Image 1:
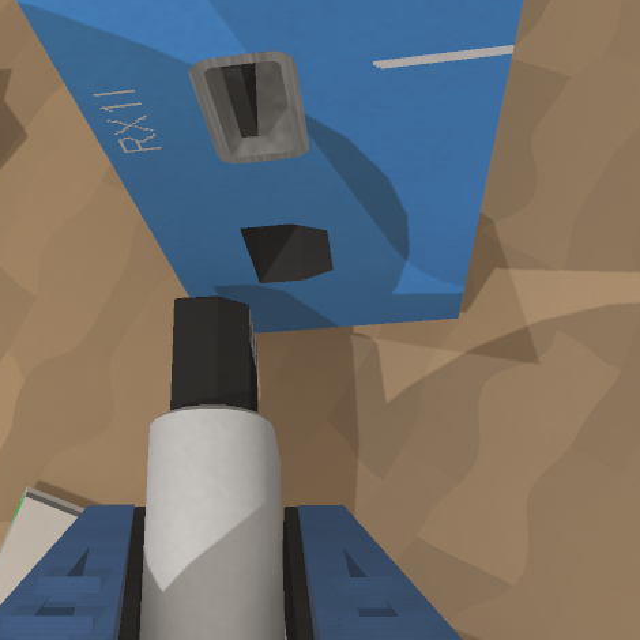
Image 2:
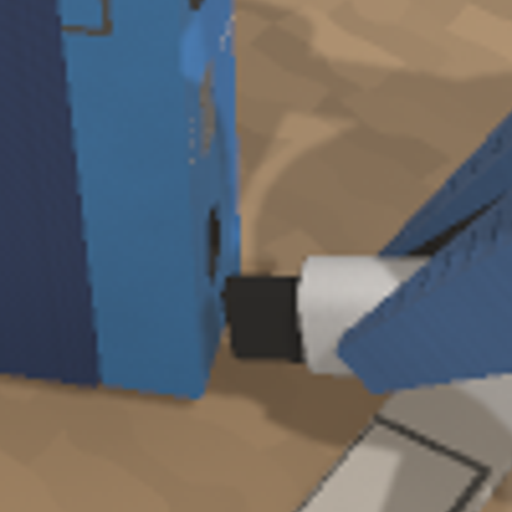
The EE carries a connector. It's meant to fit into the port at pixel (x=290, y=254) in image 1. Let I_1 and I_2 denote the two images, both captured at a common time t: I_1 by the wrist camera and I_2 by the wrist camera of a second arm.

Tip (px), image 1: (218, 326)
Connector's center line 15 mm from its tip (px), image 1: (217, 462)
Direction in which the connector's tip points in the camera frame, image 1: [0.01, -0.85, 0.52]
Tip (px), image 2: (231, 311)
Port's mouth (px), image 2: (213, 242)
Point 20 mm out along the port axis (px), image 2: (334, 258)
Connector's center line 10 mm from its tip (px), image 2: (292, 314)
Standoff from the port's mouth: 4.8 mm
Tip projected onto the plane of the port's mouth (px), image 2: (202, 307)
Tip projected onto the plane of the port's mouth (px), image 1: (217, 284)
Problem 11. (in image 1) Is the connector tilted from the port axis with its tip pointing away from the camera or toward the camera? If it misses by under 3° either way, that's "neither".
Away
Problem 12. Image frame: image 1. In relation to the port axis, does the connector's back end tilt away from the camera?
No
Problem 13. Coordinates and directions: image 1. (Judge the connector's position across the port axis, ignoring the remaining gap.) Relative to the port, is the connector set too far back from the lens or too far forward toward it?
Too far back from the lens, 7.6 mm.
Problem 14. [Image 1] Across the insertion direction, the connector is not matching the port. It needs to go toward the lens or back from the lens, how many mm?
Toward the lens, 7.6 mm.
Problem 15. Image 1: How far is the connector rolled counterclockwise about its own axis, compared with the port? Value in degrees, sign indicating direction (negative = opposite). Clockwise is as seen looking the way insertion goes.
-3
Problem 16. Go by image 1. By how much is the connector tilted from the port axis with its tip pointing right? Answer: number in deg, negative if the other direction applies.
+1
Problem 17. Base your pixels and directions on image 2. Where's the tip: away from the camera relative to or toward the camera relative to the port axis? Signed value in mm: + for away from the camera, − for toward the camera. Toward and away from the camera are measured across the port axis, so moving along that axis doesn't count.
-1.4
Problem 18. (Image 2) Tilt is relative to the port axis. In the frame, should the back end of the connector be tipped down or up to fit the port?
down
